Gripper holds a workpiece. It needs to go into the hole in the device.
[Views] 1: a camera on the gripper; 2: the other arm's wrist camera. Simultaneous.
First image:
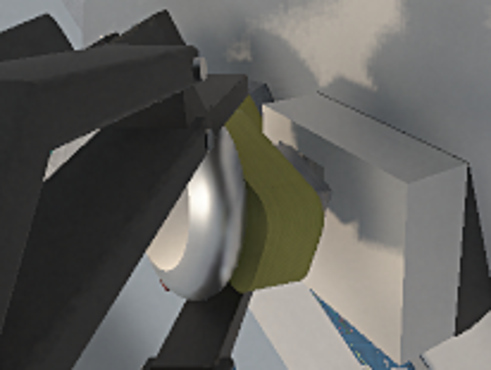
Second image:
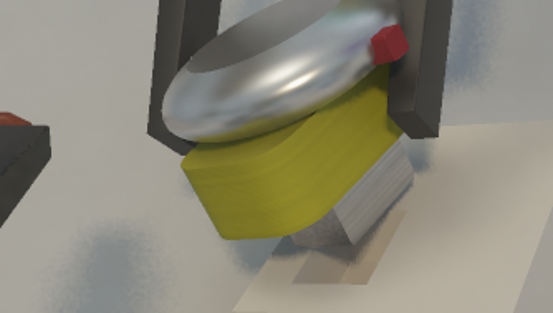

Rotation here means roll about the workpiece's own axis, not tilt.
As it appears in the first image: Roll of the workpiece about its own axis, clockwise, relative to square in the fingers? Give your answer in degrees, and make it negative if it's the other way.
16
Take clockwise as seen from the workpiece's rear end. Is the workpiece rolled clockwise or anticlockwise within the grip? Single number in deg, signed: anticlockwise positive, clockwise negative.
-16
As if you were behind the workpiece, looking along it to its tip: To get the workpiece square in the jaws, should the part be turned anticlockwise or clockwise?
anticlockwise
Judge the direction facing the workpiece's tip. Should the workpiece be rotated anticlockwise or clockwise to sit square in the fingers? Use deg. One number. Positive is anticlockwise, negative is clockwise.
-16
